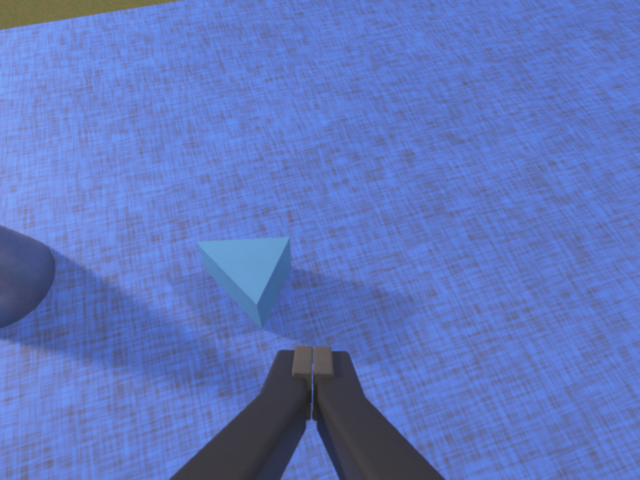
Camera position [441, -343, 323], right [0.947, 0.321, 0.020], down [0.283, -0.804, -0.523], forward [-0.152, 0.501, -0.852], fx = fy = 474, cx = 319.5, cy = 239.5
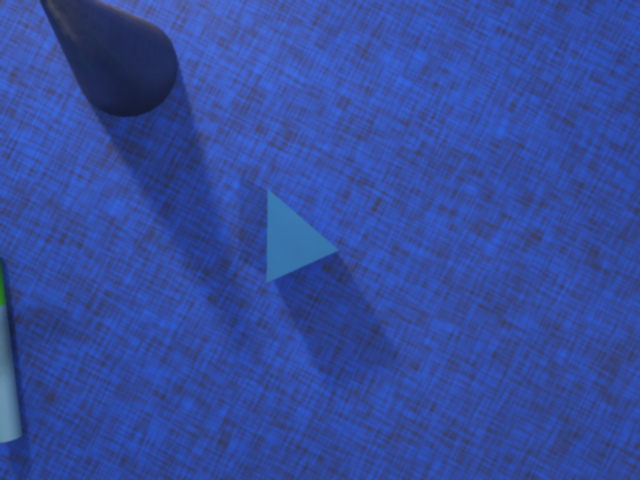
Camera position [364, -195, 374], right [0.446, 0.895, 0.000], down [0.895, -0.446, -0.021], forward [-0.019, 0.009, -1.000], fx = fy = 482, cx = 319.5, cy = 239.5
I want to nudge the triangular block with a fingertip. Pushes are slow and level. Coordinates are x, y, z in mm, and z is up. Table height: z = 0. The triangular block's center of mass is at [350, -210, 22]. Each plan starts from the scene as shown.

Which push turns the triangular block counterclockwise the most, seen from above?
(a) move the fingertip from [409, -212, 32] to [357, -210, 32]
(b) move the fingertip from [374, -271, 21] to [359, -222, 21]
(b)
